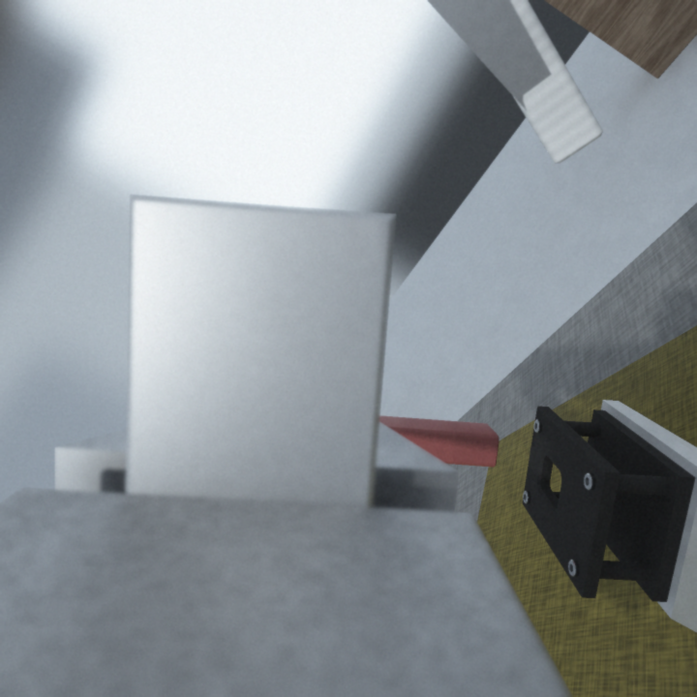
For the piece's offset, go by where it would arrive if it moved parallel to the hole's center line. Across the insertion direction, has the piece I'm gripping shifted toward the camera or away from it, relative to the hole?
It has shifted toward the camera.
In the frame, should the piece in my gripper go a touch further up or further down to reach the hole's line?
down
